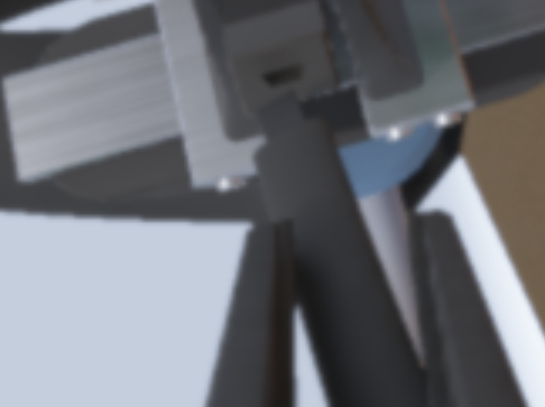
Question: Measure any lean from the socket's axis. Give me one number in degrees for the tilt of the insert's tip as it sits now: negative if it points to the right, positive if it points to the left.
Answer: +7°
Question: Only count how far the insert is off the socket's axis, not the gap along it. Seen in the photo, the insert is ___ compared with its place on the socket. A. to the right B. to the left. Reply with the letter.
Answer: B
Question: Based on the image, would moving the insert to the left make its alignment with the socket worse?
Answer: Yes
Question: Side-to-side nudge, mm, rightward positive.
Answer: 1 mm
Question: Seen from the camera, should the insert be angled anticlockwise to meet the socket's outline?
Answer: No
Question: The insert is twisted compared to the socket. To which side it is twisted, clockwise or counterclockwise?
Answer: Counterclockwise
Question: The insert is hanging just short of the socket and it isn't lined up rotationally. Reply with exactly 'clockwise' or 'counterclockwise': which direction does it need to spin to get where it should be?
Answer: clockwise
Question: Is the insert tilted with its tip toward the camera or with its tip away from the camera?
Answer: It's tilted 5° with its tip toward the camera.
